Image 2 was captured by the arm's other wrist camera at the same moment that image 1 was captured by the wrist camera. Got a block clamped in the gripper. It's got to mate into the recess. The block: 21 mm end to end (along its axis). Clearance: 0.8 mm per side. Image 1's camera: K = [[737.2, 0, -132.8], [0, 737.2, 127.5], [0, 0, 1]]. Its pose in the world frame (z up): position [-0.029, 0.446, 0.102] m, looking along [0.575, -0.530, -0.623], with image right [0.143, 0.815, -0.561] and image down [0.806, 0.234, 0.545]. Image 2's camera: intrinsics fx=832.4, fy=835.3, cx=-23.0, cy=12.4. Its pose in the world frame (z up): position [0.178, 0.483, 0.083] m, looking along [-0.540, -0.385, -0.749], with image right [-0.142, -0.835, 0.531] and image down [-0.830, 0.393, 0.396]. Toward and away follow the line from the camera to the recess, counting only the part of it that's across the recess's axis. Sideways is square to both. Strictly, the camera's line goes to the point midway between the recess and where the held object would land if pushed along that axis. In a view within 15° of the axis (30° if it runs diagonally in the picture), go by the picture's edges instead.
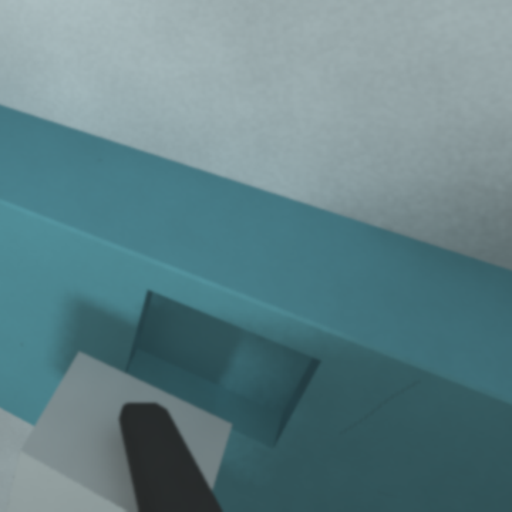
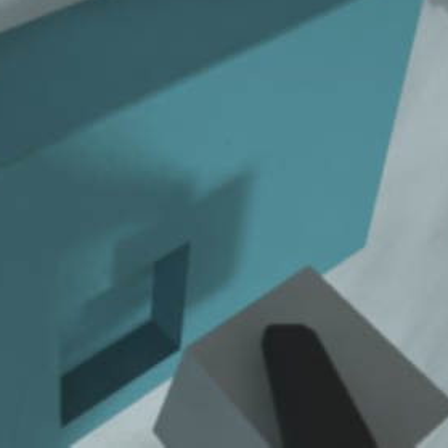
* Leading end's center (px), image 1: (134, 436)
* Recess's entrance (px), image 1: (211, 370)
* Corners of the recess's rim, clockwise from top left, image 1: (147, 289), (321, 360), (273, 448), (123, 377)
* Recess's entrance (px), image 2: (125, 335)
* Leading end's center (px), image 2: (228, 349)
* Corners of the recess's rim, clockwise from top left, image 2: (58, 317), (190, 240), (180, 349), (60, 428)
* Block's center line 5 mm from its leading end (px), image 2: (257, 381)
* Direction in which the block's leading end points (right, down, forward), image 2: [-0.54, -0.56, 0.63]
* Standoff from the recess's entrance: 12.8 mm
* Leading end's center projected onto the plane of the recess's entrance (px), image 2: (160, 286)
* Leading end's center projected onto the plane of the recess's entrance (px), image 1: (161, 372)
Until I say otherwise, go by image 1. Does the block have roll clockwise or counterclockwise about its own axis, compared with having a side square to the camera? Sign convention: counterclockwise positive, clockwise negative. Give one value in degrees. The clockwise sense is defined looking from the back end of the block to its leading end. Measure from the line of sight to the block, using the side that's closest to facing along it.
3.2
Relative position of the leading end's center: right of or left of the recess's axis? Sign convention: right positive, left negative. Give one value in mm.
-6.3
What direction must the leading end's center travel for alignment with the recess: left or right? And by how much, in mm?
6.3 mm right
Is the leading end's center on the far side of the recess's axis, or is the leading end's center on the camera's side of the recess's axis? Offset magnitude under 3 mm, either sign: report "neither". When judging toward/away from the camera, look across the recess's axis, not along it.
Far side
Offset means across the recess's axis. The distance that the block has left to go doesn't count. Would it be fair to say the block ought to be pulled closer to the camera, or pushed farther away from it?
pulled
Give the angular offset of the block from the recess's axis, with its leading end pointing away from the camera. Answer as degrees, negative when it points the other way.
11.4
